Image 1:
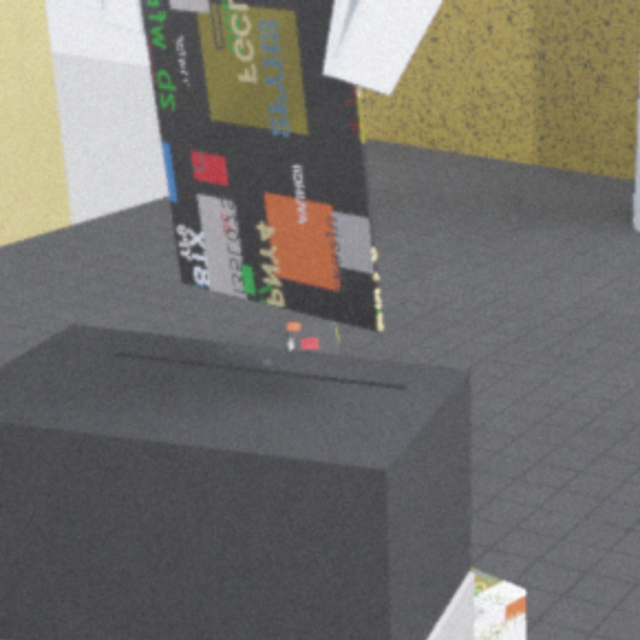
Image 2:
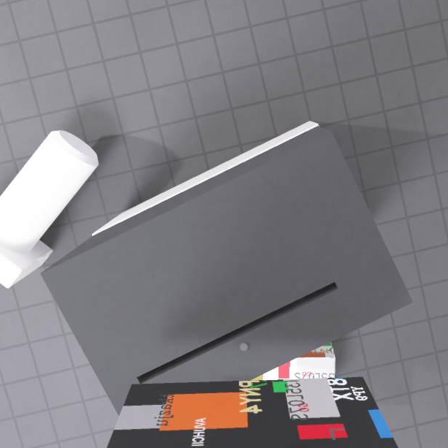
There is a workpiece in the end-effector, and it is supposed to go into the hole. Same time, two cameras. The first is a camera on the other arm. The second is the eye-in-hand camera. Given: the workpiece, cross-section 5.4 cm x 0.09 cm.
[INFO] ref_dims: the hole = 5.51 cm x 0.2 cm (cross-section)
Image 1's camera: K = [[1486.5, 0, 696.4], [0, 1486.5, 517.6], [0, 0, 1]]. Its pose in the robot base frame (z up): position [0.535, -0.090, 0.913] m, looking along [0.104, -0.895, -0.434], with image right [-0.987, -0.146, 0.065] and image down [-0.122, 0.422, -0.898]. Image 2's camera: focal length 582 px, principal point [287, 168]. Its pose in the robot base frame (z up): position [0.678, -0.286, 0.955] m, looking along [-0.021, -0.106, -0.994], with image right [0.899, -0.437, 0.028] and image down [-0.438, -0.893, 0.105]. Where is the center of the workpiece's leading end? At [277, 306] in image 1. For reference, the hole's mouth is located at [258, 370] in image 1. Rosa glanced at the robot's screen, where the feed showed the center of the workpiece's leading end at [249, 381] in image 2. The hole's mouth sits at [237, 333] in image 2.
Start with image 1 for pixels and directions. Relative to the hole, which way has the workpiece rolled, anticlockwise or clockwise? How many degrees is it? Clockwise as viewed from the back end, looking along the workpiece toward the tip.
26° clockwise
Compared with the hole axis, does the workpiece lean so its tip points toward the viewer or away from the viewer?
toward
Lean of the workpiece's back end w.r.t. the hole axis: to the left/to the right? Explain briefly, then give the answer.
Tip at [277, 306]
50 mm back along its center line: [242, 23]
If it were straight, that would be at [260, 24]
The difference has a component of 17.8 px to the left
At about 6.11 px/mm, that's 17.8 / 6.11 = 2.9 mm
Its back end leans asin(2.9 / 50) = 3° that way, so its tip points to the right
Answer: left
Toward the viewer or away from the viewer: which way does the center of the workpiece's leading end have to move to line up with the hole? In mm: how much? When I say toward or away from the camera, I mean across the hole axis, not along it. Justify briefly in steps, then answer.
Image 1: tip at [277, 306], hole at [258, 370]
Image 2: tip at [249, 381], hole at [237, 333]
Let g be the gap along the axis, d the offset away from image 1's camera, and s the offset to the right in image 1
s ≈ 4.0 mm
In image 1 it looks 11.7 mm out along the axis: 0.94 g + 0.35 d = 11.7
In image 2 it looks 4.5 mm across the axis (right is positive): 0.85 d - 0.52 s = 4.5
Solving: g = 9.6 mm, d = 7.7 mm
Answer: 7.7 mm toward
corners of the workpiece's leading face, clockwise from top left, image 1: [186, 284], [190, 283], [377, 330], [373, 331]
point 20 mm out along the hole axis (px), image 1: [251, 264]
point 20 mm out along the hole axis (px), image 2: [231, 369]
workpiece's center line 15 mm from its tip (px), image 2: [250, 413]
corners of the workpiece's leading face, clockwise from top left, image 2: [138, 383], [356, 376], [356, 380], [138, 387]
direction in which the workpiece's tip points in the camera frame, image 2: [-0.09, -0.08, 0.99]
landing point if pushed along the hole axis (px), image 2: [250, 363]
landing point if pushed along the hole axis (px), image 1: [280, 355]
